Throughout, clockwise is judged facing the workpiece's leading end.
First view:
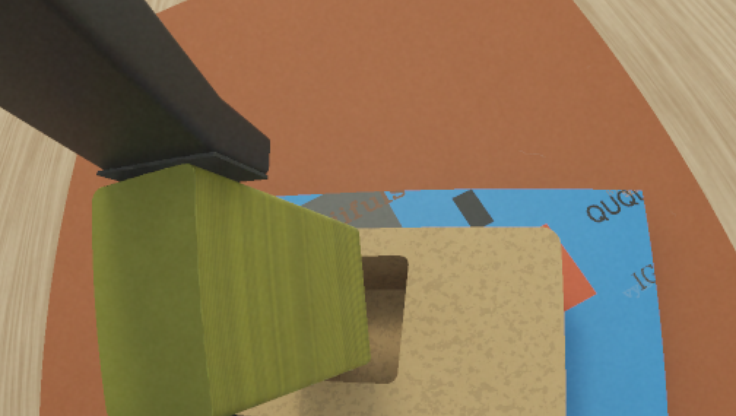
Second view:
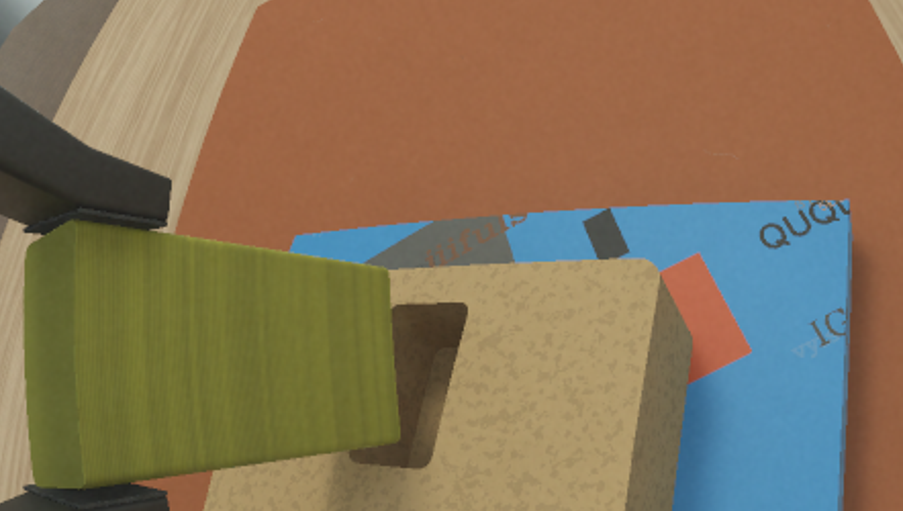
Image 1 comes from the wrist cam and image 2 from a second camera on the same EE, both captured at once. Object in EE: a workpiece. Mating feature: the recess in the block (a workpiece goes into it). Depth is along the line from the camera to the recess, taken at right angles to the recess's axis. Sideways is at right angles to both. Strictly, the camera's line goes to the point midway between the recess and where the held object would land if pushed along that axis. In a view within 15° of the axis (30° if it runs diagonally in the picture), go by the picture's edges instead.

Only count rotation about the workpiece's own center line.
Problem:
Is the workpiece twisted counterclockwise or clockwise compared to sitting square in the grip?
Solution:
clockwise

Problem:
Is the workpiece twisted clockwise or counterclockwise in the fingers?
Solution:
clockwise

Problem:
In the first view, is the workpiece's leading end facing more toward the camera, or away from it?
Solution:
away
